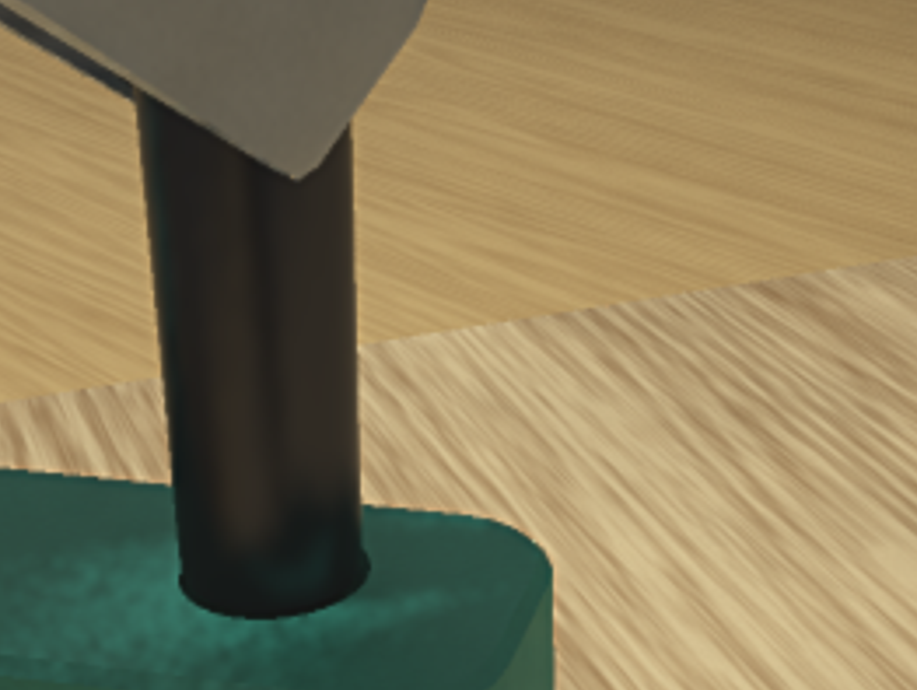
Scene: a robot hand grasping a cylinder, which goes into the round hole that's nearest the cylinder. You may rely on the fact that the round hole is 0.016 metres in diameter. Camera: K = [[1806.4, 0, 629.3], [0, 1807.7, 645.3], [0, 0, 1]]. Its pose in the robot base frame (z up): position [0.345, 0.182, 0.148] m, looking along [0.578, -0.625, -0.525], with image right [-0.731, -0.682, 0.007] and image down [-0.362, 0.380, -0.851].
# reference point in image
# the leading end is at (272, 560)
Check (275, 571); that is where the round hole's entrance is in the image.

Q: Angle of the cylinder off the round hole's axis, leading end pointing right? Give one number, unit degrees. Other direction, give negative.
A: -2.3
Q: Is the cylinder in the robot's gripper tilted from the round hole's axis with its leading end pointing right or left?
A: Left
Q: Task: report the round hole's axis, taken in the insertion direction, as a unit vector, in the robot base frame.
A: [0.00, 0.00, -1.00]
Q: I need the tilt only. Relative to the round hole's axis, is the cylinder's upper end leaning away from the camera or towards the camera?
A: Towards
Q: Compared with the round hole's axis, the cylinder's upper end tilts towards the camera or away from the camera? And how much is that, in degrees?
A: Towards, 5.9°
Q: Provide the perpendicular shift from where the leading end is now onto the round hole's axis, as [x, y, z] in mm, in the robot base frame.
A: [-0.3, 0.0, 0.0]
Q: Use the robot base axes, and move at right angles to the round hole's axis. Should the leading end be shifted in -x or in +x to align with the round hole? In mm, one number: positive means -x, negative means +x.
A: 0
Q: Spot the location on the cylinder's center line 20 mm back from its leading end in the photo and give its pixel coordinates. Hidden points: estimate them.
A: (259, 346)
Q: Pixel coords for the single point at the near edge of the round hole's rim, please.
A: (280, 618)
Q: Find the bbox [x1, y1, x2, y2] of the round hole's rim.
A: [178, 526, 370, 619]
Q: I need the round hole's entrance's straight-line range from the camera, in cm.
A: 15.5 cm
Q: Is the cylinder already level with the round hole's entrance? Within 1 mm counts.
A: Yes
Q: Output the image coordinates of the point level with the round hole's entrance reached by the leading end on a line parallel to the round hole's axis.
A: (273, 570)
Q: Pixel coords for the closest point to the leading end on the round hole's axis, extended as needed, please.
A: (274, 561)
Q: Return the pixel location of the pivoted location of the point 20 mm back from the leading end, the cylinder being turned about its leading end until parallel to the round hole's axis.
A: (247, 336)
